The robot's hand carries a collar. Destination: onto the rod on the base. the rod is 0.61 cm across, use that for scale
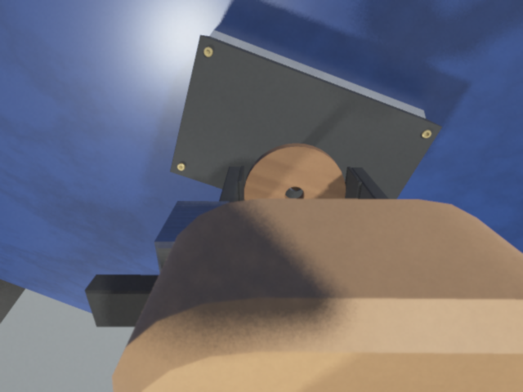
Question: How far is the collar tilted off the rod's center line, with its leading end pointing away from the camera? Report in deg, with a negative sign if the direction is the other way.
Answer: 0
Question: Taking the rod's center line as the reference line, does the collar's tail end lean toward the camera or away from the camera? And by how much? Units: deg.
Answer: 0°
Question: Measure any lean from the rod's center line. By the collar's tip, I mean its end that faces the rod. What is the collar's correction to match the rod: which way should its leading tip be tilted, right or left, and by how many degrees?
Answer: Right, 3 degrees
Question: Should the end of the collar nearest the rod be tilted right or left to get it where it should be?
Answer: right
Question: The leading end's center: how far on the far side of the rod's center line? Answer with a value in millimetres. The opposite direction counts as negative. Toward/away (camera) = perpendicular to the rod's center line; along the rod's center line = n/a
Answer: 0.1
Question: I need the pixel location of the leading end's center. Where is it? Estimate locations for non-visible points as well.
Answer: [293, 190]
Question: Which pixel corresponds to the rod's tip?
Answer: [296, 185]
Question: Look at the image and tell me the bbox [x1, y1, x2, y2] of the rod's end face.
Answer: [290, 180, 301, 190]
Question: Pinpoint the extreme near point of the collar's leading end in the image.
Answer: [289, 143]
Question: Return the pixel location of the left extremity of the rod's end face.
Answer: [290, 186]
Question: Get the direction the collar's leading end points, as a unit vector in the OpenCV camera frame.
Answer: [0.00, -0.42, 0.91]
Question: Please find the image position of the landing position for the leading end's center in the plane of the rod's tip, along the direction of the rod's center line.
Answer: [293, 186]
